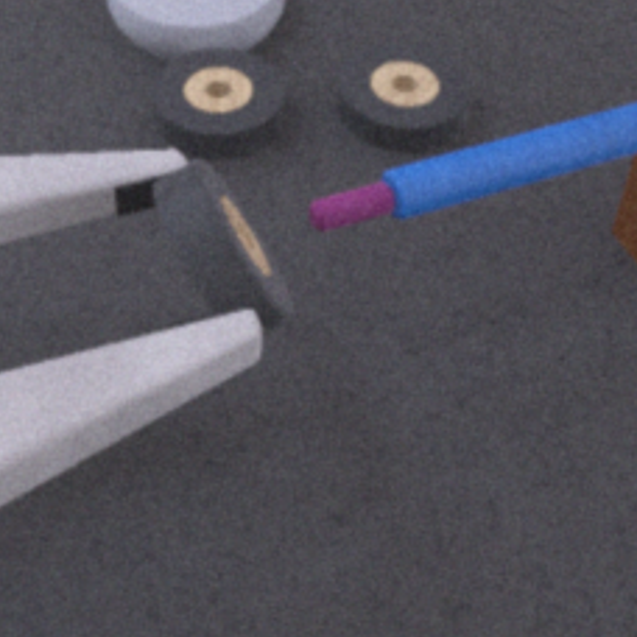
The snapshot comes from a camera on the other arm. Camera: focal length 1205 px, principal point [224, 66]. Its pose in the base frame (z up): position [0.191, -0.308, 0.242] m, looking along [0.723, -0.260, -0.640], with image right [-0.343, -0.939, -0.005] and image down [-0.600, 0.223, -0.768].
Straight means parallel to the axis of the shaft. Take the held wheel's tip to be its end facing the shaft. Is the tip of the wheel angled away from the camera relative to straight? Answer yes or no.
no
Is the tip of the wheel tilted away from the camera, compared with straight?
No
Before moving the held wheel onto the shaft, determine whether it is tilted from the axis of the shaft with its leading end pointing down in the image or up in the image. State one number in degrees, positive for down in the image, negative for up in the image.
-15
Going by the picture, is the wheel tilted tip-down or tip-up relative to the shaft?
tip-up
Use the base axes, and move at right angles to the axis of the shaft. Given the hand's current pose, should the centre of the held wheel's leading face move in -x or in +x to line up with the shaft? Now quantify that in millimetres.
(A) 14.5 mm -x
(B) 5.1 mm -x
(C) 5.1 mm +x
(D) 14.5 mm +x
C
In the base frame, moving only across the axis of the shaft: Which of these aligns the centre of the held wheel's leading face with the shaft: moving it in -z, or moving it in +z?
-z
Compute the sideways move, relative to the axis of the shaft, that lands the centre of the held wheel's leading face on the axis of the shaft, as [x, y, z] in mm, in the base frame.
[5.1, 0.0, -6.4]
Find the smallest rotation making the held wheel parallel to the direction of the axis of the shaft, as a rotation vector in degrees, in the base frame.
[27, 0, 2]
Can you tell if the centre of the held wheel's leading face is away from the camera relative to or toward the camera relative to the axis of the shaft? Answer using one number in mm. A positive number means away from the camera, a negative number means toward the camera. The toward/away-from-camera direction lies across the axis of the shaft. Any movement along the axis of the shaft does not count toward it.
-8.2
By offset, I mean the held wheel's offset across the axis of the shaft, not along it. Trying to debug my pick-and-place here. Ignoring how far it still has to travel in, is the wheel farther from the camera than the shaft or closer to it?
Closer
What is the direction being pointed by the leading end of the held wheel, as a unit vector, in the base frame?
[-0.04, -0.89, 0.45]
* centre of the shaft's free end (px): [312, 218]
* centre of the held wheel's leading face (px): [246, 235]
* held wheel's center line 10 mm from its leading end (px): [205, 260]
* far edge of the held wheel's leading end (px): [253, 224]
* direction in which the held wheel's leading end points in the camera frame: [0.85, -0.53, -0.08]
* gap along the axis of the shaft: 17.6 mm
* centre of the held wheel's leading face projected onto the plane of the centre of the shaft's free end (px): [323, 214]
